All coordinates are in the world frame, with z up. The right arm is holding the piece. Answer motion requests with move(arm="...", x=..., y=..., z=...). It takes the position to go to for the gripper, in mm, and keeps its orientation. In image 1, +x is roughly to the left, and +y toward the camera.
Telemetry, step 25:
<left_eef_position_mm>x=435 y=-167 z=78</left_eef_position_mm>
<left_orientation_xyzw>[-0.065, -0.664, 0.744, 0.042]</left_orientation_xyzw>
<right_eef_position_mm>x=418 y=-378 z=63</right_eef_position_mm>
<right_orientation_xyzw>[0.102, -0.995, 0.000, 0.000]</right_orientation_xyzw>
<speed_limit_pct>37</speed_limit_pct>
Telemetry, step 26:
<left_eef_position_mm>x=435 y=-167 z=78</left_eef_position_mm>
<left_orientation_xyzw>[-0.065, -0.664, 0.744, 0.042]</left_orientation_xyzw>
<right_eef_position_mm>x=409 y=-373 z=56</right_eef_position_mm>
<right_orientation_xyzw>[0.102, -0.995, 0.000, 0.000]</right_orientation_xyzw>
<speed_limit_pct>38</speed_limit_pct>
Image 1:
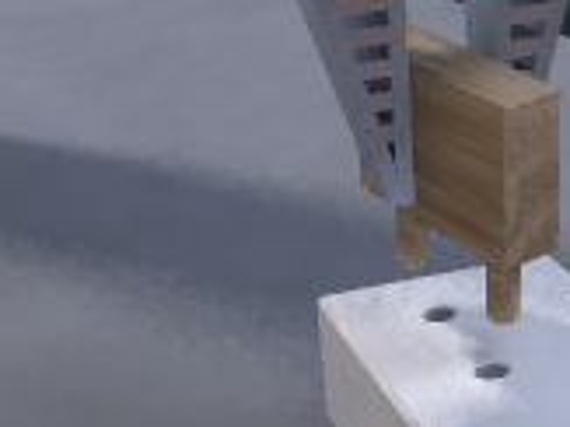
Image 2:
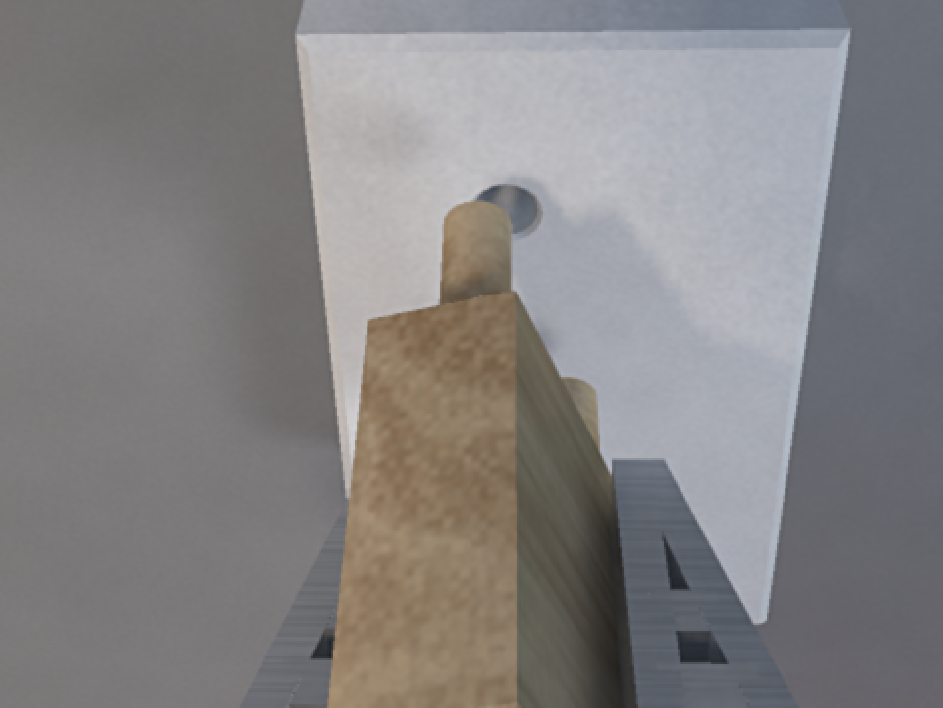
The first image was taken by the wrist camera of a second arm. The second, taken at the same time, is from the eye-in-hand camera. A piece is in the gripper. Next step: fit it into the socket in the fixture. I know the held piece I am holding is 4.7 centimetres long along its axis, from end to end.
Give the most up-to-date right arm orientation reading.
[0.102, -0.995, 0.000, 0.000]
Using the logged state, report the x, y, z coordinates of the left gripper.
x=435 y=-167 z=78
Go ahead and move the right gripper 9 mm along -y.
move(arm="right", x=409, y=-382, z=56)
